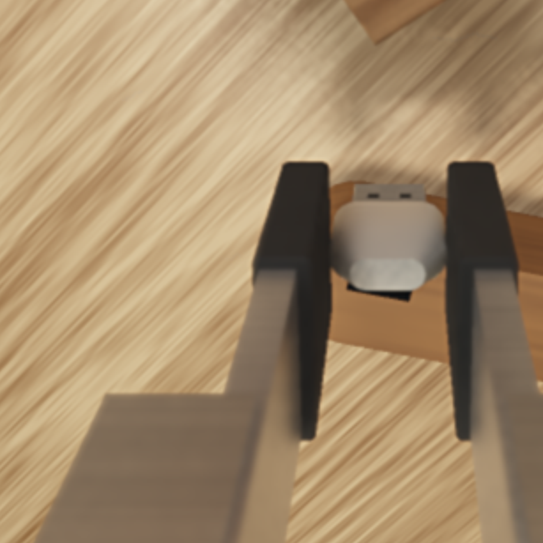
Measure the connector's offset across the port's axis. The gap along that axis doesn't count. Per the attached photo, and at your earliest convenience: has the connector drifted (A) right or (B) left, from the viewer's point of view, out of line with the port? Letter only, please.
A
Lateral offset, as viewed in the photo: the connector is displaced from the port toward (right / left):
Right
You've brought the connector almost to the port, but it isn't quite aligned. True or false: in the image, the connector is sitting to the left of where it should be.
False
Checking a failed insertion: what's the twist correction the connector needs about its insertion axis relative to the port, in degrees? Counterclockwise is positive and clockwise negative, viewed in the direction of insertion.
-12°
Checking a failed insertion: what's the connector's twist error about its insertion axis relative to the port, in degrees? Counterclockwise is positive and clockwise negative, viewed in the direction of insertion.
12°
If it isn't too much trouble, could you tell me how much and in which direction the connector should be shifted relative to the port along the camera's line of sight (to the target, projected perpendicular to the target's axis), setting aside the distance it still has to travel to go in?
21.9 mm away from the camera
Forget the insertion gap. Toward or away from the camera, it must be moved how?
Away from the camera
